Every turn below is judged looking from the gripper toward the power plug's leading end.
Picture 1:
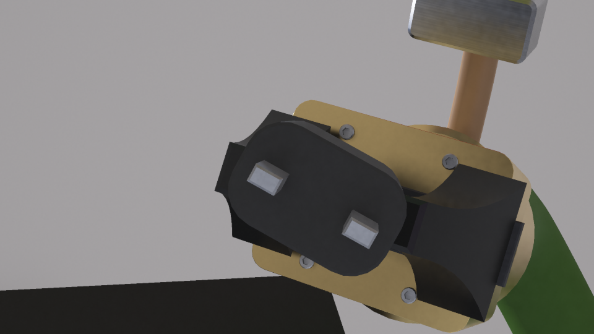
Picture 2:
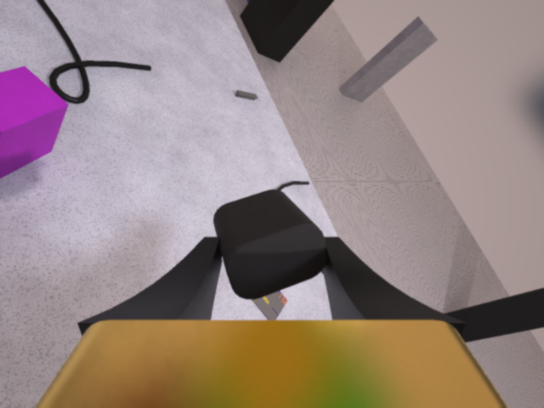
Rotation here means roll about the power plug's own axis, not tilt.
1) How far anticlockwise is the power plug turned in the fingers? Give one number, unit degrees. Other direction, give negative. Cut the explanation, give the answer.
+13

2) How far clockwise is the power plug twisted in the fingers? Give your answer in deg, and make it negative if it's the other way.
-13
